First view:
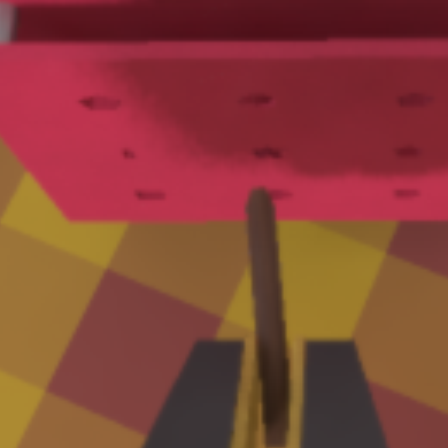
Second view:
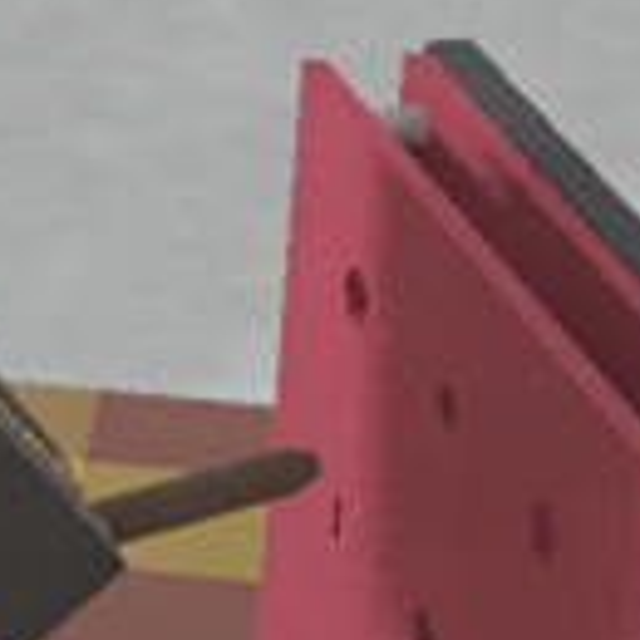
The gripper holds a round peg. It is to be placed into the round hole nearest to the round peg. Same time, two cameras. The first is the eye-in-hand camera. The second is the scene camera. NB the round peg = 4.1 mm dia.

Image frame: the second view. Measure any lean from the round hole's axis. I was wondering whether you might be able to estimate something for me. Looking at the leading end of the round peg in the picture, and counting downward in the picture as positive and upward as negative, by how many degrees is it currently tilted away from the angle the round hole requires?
-9.5°
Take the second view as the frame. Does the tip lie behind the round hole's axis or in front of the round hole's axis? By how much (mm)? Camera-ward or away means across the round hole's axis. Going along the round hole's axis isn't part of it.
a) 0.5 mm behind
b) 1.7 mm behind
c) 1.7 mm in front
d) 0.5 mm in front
b
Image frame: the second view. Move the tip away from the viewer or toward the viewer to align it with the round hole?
toward
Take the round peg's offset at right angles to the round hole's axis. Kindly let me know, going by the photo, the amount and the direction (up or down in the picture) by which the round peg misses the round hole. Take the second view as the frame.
Down, 3.3 mm
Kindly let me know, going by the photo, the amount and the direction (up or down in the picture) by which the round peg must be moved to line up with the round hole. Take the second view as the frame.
Up, 3.3 mm
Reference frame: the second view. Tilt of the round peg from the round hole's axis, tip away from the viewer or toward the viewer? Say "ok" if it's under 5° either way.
ok
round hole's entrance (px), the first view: [257, 101]
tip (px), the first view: [258, 188]
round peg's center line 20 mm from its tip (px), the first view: [271, 335]
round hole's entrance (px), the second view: [444, 410]
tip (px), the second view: [316, 462]
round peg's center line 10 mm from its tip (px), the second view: [207, 494]
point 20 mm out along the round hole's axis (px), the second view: [220, 432]
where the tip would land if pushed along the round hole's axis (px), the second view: [441, 449]
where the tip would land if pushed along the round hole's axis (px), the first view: [260, 111]
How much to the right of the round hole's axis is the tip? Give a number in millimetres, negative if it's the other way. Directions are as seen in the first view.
0.5
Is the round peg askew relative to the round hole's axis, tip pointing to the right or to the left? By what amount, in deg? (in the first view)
6.1° left
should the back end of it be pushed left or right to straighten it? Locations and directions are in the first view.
left
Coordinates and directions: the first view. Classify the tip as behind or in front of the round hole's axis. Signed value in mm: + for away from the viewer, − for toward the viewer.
3.7
